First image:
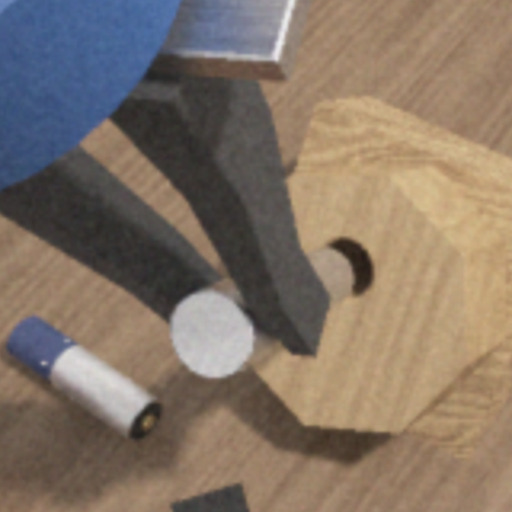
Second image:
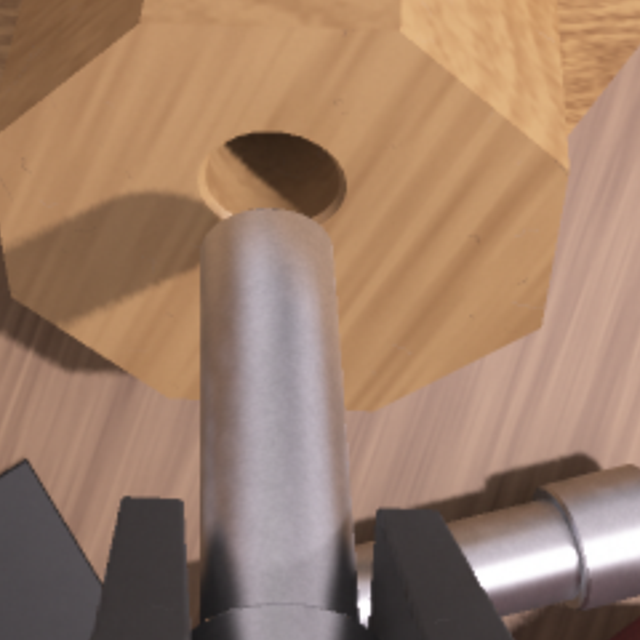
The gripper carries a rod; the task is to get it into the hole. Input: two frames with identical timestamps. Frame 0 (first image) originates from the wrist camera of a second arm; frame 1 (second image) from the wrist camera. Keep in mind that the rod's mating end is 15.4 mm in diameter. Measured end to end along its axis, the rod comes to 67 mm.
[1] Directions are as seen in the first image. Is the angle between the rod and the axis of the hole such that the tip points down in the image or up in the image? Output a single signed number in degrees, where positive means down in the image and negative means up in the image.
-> -2
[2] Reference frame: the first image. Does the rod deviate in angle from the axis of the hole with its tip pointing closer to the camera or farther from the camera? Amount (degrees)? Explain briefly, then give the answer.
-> Tip at [327, 276]
50 mm back along its center line: [245, 317]
If it were straight, that would be at [226, 315]
The difference has a component of 16.5 px closer to the camera
At about 3.77 px/mm, that's 16.5 / 3.77 = 4.4 mm
Its tail end leans asin(4.4 / 50) = 5° that way, so its tip points farther from the camera
Answer: Farther, 5°
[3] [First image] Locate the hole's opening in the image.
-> [344, 269]
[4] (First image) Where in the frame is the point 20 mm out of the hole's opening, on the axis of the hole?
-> [308, 283]
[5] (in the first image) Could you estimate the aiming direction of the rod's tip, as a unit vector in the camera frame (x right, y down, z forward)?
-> [0.29, -0.23, 0.93]
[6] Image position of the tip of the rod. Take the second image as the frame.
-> [265, 243]
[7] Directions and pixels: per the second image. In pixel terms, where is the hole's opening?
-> [271, 184]
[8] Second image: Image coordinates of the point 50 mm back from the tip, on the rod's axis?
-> [280, 632]
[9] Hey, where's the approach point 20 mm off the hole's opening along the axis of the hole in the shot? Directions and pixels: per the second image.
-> [259, 312]
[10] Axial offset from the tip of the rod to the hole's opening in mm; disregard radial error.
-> 9.6 mm
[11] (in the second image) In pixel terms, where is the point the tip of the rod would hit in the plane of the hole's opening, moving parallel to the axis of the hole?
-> [271, 184]
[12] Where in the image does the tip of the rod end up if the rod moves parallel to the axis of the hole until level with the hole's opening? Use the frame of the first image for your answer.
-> [344, 269]
